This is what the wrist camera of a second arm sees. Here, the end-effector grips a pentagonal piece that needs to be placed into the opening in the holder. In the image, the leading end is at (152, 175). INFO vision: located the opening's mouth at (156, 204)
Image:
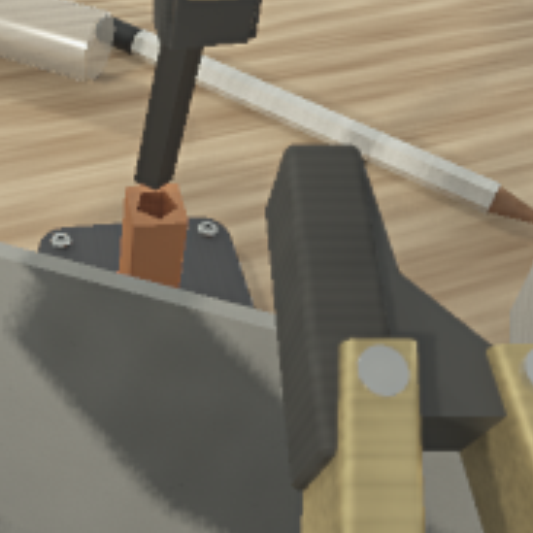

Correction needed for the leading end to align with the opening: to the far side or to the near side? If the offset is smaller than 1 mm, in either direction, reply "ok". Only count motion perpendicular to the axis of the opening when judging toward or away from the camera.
ok
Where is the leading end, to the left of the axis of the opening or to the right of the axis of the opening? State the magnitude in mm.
Left, 1 mm
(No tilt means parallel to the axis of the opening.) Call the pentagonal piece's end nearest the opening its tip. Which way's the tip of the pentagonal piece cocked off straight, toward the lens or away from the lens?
Away
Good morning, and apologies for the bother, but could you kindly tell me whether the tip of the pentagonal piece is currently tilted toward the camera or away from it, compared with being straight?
Away
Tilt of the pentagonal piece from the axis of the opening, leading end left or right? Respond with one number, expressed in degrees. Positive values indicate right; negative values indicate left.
-4.4
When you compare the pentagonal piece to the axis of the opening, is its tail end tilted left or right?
Right
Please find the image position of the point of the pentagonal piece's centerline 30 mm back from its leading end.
(176, 58)
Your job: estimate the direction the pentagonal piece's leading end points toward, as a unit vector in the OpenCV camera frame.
[-0.13, 0.72, 0.68]
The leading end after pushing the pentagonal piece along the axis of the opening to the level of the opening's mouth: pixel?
(149, 204)
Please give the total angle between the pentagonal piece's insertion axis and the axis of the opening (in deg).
6.1°
